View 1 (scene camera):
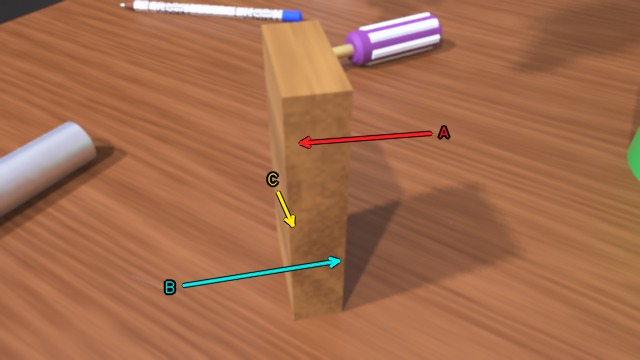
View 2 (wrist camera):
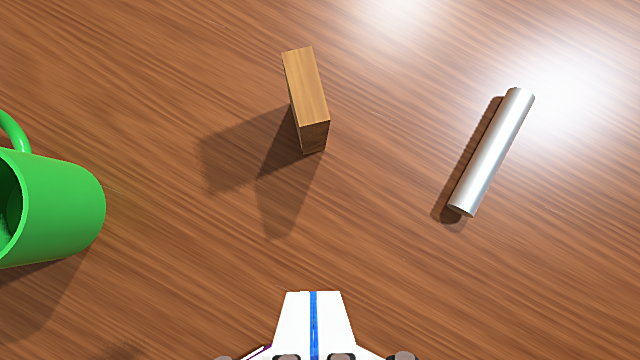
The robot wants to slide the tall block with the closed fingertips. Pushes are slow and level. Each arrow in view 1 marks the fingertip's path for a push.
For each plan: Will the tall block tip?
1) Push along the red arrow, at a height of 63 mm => Yes.
